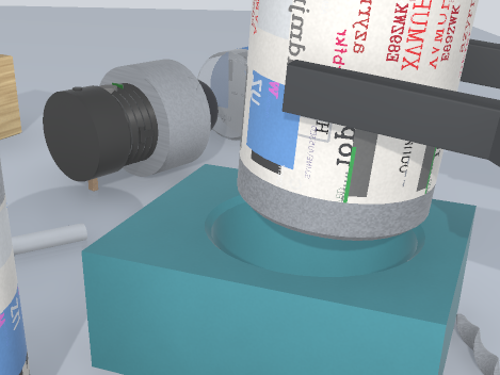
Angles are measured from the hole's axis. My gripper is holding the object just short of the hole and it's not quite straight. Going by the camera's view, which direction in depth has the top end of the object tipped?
Toward the camera

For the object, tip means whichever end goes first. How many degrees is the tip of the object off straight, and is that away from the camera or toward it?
3°, away from the camera

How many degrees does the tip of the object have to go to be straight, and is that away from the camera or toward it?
3°, toward the camera

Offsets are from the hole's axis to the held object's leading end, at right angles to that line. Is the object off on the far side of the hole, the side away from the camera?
No

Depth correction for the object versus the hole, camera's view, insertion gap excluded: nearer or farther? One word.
farther

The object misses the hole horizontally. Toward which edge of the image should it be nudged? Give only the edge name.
left

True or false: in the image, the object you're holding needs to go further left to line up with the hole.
True

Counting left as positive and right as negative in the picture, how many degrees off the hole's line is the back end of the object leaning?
-4°
